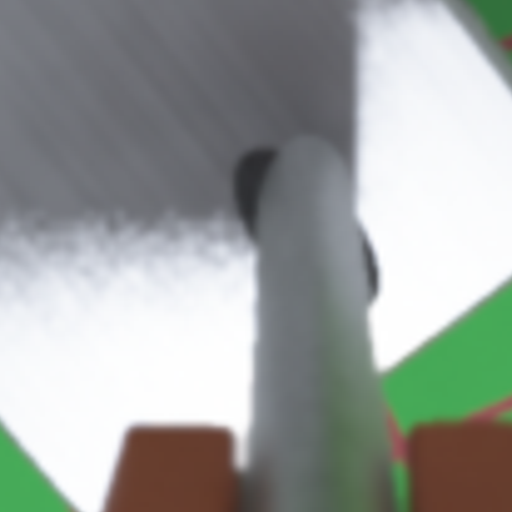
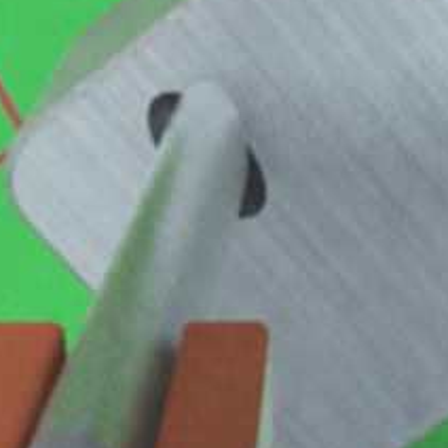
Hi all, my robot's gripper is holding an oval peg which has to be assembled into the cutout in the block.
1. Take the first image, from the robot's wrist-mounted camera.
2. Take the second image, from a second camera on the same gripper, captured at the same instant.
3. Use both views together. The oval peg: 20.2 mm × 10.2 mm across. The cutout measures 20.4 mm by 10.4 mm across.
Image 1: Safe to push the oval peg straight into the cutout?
No. Turn the oval peg 38° counterclockwise, as seen from its rear end. Then guide it straight in.
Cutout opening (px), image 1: [308, 233]
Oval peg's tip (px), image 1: [308, 234]
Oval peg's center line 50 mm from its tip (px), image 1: [315, 428]
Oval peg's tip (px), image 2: [207, 157]
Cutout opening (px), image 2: [207, 156]
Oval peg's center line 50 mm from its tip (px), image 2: [153, 319]
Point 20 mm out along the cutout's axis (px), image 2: [192, 214]
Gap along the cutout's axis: 0.4 mm
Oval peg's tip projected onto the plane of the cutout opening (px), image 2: [208, 156]
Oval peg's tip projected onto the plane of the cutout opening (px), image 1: [308, 233]

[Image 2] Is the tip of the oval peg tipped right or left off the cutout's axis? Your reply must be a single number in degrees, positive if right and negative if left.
1

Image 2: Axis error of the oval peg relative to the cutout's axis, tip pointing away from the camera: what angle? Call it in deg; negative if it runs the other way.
1
